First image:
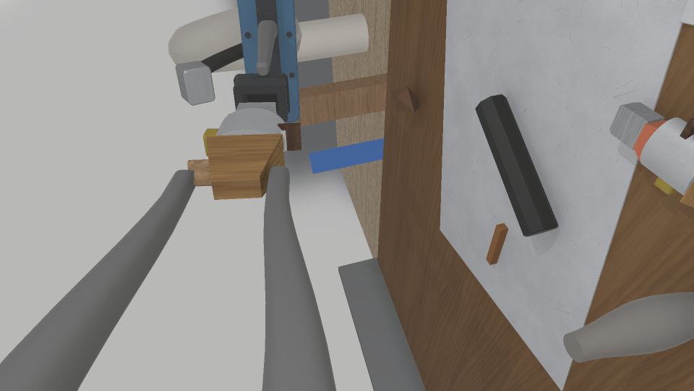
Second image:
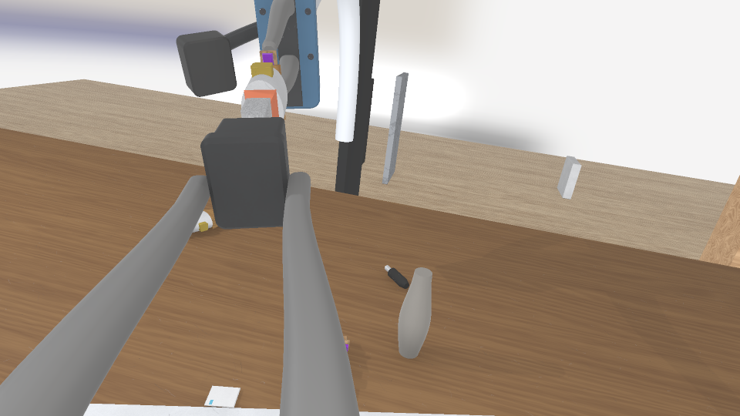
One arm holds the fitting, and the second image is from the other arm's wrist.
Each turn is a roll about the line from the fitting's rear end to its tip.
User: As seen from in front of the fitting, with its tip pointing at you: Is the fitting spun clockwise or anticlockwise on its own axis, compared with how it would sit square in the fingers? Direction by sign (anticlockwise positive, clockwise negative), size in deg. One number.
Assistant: 0

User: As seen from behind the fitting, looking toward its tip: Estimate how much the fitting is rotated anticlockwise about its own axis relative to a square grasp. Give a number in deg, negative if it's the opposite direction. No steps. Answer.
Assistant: 0
